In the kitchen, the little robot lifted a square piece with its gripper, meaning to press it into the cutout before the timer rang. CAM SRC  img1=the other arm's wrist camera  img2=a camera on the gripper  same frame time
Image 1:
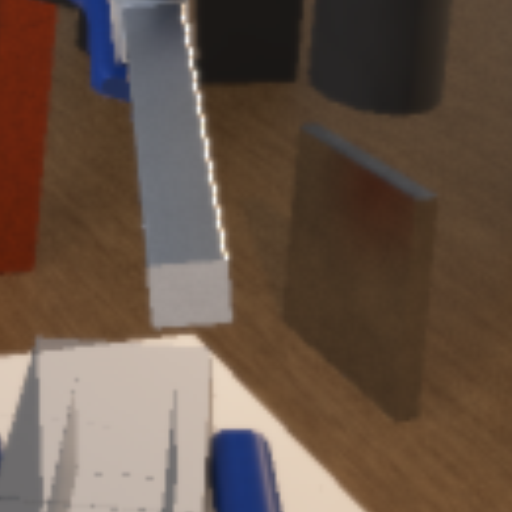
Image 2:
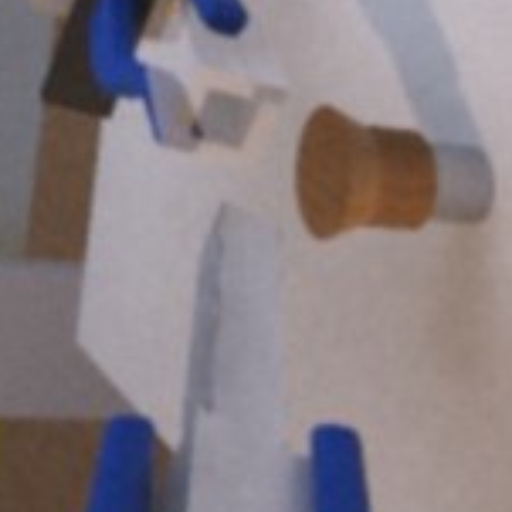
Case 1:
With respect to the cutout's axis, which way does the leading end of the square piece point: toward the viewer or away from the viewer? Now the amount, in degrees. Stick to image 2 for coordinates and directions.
away, 16°
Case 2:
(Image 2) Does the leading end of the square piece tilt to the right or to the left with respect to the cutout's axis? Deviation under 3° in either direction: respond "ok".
right
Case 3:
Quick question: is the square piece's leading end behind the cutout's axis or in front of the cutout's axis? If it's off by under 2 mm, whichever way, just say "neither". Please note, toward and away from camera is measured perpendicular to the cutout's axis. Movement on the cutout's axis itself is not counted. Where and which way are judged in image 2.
behind
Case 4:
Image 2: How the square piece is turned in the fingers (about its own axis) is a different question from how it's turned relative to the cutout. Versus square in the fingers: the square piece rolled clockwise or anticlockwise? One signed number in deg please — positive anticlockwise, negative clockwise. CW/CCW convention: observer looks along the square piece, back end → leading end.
-24
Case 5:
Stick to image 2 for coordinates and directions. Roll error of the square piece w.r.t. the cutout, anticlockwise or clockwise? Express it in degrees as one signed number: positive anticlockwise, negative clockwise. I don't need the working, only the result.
-2
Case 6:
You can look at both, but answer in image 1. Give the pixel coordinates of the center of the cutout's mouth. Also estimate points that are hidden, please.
[126, 426]
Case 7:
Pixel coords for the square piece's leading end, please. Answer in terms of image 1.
[189, 294]
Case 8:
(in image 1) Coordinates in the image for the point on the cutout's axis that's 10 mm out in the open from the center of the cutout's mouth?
[135, 365]
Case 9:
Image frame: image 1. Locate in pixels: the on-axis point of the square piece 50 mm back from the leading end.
[155, 37]
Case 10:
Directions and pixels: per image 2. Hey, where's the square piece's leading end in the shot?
[239, 239]
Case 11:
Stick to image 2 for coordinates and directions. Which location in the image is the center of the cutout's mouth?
[225, 119]
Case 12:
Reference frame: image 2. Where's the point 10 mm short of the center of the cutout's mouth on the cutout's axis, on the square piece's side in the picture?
[236, 155]
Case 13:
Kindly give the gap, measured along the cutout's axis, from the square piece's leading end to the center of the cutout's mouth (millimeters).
24 mm
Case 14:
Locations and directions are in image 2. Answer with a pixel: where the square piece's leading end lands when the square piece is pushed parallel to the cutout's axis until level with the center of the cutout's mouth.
[213, 144]
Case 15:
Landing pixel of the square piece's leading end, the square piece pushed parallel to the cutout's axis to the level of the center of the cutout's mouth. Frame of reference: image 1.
[178, 427]
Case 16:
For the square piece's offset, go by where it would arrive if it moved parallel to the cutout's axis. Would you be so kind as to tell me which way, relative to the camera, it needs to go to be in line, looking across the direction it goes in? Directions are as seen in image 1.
Away from the camera
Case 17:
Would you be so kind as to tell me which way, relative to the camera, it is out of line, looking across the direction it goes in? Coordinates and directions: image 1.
Toward the camera
